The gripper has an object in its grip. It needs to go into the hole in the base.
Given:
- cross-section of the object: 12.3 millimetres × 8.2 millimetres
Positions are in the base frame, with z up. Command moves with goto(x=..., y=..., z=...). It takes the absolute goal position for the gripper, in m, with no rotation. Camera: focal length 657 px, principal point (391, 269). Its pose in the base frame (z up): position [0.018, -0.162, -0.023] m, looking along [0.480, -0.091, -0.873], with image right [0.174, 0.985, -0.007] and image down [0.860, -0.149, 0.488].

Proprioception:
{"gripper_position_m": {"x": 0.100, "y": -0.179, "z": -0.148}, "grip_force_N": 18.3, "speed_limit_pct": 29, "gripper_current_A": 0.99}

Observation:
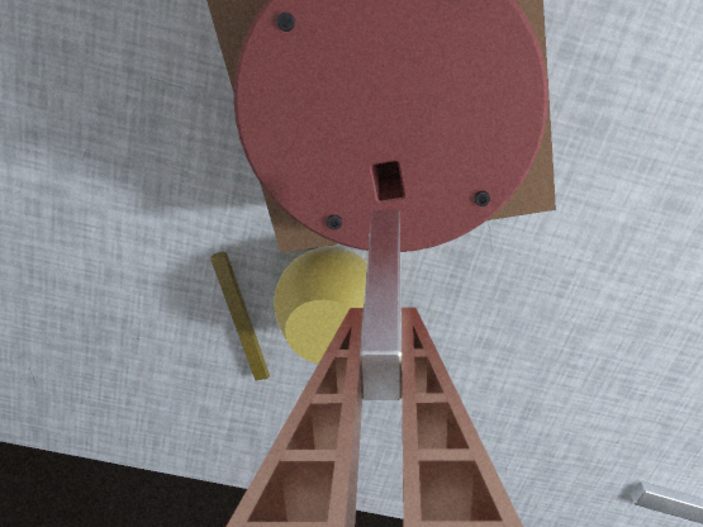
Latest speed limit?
29%

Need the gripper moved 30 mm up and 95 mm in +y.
goto(x=0.100, y=-0.084, z=-0.118)
